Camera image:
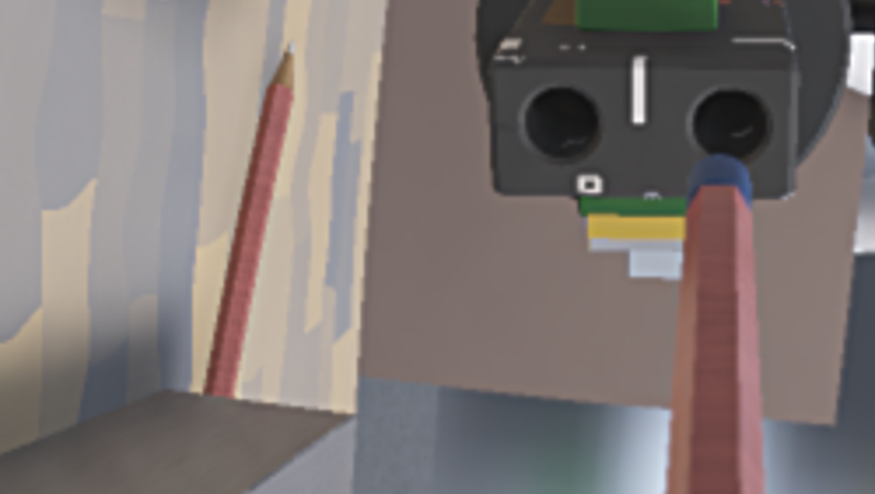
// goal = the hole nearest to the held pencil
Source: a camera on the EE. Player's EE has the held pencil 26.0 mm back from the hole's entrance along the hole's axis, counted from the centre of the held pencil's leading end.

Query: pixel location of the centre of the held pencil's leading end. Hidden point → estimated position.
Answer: (718, 181)
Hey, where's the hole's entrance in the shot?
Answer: (729, 126)
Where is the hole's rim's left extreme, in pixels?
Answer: (691, 126)
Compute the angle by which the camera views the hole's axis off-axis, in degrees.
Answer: 16.6°
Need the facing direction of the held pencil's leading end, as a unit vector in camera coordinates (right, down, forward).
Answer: [0.01, -0.34, 0.94]
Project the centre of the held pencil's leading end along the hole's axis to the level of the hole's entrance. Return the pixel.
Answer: (719, 126)
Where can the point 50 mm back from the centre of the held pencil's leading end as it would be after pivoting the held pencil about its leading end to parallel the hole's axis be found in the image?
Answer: (716, 342)
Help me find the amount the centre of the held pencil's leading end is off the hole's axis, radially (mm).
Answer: 1 mm
